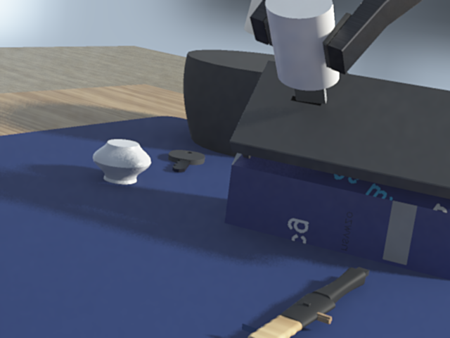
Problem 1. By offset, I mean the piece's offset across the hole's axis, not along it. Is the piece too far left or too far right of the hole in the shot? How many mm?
Right, 2 mm
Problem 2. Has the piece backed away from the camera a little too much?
No
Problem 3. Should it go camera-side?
No.
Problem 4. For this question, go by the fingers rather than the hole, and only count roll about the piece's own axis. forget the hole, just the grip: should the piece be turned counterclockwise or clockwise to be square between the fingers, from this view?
clockwise
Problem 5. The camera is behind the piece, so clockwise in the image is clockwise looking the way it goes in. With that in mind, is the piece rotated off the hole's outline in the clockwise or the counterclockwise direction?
It's rotated off in the counterclockwise direction.
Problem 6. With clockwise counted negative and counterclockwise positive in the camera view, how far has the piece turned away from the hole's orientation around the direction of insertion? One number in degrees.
+5.5°
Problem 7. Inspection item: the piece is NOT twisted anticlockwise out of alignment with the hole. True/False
False
